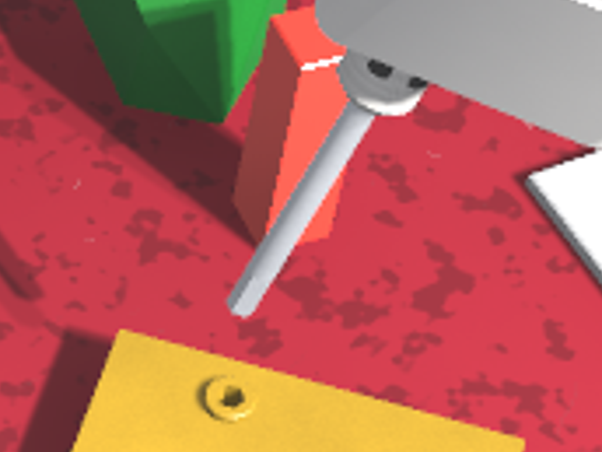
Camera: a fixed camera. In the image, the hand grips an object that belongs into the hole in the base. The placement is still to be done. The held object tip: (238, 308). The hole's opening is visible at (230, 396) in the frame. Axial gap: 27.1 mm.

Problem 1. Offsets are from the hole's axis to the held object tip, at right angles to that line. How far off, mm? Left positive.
2 mm

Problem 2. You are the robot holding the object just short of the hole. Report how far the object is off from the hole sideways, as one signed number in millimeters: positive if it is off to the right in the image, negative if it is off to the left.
-2 mm

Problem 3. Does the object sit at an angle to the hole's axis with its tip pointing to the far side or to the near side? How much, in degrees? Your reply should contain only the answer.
11° to the near side

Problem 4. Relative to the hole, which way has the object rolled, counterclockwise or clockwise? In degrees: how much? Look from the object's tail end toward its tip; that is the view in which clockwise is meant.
Unclear from this view: probably between 1° counterclockwise and 38° counterclockwise. A closer look or another angle would help.

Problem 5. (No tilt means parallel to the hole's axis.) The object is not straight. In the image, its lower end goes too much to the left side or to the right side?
left

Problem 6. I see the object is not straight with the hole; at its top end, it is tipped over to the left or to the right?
It is tipped to the right.
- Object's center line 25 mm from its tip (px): (295, 215)
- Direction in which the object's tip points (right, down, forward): [-0.29, 0.60, 0.74]
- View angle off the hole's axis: 40°
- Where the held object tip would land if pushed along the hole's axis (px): (220, 395)
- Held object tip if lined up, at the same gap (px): (249, 309)
